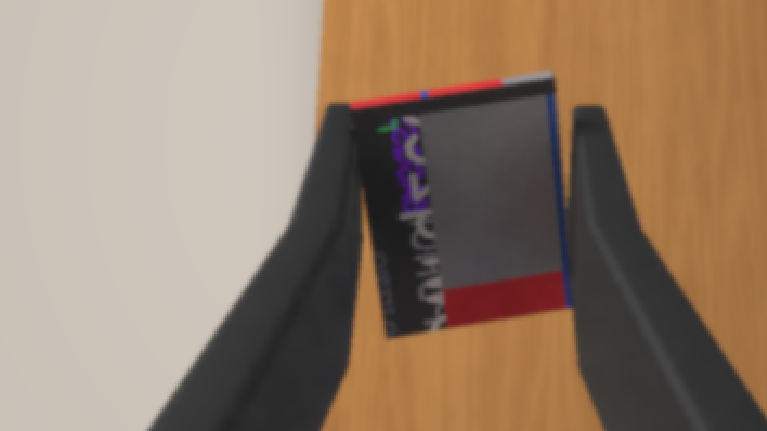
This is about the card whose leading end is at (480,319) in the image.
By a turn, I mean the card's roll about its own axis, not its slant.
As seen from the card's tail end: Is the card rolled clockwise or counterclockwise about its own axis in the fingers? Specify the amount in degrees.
counterclockwise, 8 deg
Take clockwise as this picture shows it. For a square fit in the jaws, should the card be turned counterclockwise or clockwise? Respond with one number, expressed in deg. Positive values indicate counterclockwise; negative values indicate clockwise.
-8
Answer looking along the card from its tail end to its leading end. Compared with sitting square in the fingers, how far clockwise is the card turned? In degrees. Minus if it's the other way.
-8
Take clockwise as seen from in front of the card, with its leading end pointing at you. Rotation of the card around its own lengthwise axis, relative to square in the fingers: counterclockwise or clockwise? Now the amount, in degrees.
clockwise, 8 deg
